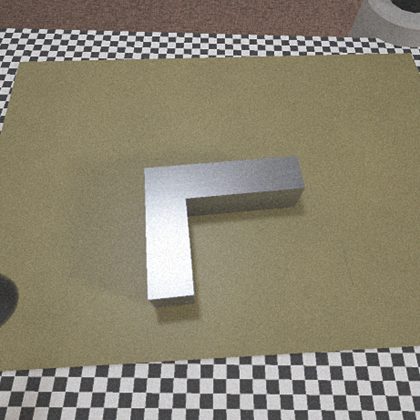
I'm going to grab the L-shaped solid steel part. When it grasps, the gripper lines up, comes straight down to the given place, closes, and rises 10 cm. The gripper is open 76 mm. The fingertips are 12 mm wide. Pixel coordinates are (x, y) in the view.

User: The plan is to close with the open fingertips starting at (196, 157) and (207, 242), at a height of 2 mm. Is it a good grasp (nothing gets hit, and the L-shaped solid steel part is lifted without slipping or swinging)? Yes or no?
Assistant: Yes
